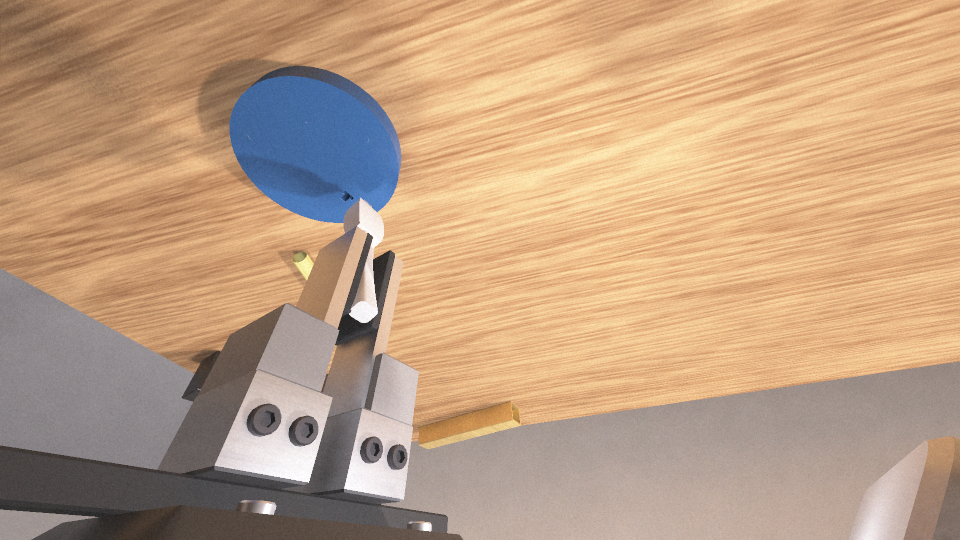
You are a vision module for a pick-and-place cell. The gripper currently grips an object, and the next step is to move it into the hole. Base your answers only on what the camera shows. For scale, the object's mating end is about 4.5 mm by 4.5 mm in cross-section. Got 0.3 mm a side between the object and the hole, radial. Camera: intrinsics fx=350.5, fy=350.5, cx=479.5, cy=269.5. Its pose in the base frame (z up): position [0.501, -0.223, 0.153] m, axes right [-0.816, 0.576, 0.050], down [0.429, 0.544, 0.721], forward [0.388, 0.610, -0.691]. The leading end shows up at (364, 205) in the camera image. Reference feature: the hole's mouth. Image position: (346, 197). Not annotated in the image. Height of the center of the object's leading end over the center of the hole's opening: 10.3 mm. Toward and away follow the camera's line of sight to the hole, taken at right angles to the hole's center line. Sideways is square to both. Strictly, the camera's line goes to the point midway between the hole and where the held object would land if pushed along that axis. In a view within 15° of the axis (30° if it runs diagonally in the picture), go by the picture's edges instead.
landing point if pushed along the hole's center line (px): (368, 192)
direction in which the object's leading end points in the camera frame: [-0.26, -0.53, 0.81]
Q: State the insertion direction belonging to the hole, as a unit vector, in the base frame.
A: [0.00, 0.00, -1.00]
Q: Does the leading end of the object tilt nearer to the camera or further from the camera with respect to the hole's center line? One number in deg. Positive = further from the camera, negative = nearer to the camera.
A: +17
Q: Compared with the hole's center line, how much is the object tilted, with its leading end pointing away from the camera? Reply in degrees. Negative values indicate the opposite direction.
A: +17
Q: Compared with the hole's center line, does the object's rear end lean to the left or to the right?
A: right
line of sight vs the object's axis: 22°
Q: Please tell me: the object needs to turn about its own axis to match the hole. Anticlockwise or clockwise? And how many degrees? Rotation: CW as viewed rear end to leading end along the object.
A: Hard to tell from this view: somewhere between 4° clockwise and 28° anticlockwise. I'd look again from closer, or from another side.
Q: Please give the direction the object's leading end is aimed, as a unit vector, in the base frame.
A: [0.30, 0.05, -0.95]
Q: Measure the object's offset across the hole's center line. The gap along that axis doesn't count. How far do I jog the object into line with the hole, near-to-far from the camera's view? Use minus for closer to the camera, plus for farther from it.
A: +7.1 mm
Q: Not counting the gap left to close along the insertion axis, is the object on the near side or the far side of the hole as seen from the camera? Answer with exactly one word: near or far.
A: near
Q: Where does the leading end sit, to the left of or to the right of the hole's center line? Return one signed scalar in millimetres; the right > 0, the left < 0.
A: +8.5
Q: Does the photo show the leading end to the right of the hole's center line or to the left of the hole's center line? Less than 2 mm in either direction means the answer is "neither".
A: right
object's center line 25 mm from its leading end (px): (364, 230)
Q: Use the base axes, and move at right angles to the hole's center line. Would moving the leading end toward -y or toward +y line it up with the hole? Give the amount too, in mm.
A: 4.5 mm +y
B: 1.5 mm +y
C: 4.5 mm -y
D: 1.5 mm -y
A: C
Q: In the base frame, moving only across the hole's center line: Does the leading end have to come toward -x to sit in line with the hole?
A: no
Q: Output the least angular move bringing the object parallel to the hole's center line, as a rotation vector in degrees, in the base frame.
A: [-3, 18, 0]
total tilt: 18°
